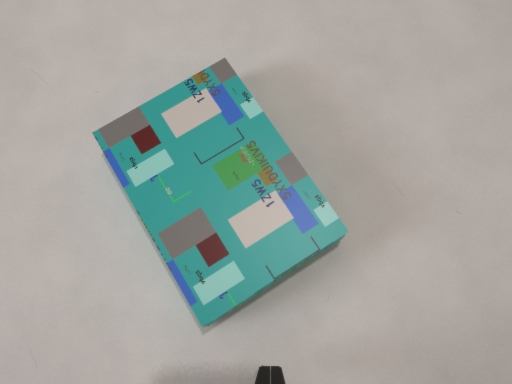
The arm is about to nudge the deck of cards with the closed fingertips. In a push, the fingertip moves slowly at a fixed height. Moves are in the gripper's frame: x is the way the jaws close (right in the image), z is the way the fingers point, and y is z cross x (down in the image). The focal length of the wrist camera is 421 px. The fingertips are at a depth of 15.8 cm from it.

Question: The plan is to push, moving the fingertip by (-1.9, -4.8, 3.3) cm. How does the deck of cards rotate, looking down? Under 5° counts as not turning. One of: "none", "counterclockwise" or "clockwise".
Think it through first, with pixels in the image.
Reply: The push goes from (270, 371) to (225, 218).
In the image, it goes mostly up.
The center of mass is at (217, 186).
The push's line passes through the center of mass.
Pushing up, through the center of mass, slides it with almost no turn.
Answer: none
